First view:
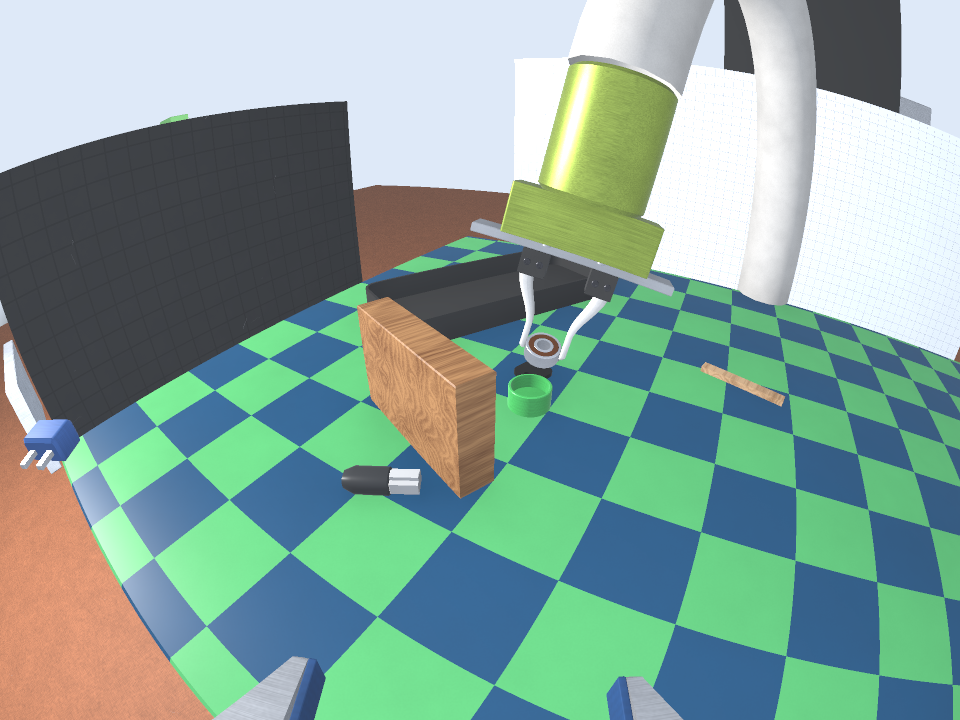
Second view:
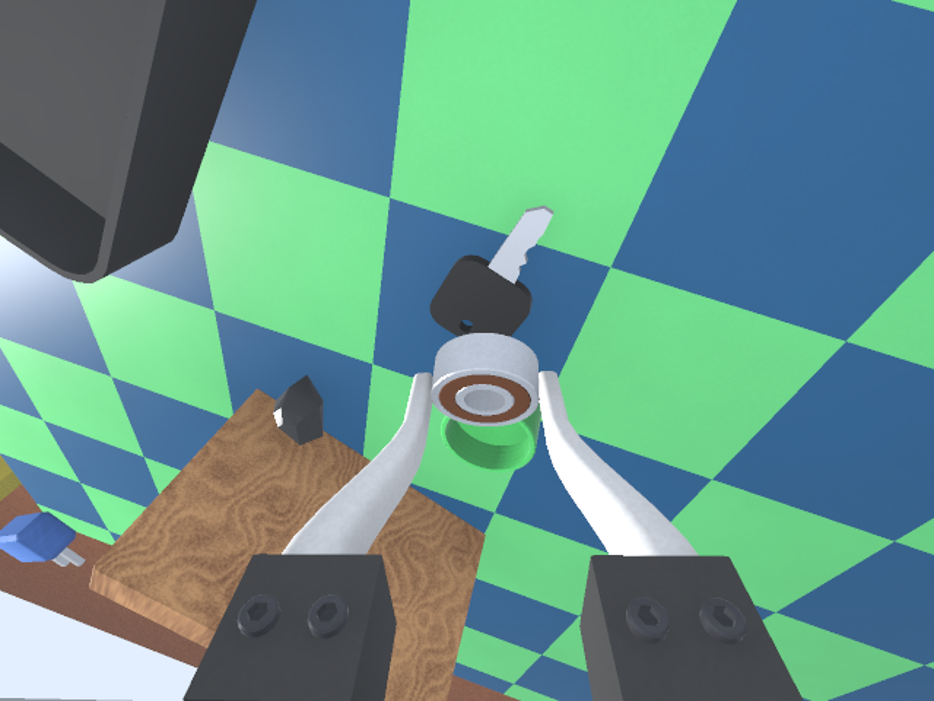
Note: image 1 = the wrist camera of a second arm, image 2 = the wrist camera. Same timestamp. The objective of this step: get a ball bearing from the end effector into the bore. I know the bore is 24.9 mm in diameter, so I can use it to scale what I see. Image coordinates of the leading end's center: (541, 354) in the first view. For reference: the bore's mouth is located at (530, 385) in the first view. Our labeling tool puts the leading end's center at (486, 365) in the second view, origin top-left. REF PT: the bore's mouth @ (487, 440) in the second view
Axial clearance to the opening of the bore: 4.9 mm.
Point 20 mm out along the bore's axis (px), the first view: (532, 357)
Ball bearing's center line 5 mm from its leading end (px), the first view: (542, 349)
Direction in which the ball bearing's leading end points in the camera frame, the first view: [-0.06, 0.67, 0.74]
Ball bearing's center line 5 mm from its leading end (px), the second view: (485, 383)
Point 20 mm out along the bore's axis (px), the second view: (470, 499)
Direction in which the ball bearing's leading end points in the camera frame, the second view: [0.07, -0.79, 0.61]
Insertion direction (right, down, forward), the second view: [0.24, -0.59, 0.77]
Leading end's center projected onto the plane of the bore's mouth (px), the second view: (490, 353)
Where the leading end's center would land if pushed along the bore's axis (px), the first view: (540, 361)
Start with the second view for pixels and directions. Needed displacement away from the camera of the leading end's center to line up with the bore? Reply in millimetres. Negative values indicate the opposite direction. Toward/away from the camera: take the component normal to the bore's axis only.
31
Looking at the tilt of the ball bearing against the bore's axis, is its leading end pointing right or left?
Left
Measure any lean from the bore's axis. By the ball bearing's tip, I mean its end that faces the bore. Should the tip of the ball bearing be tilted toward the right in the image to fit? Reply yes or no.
yes
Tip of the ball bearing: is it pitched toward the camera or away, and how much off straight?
Toward, 13°
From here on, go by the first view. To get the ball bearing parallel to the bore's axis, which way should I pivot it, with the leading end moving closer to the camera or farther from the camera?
Closer
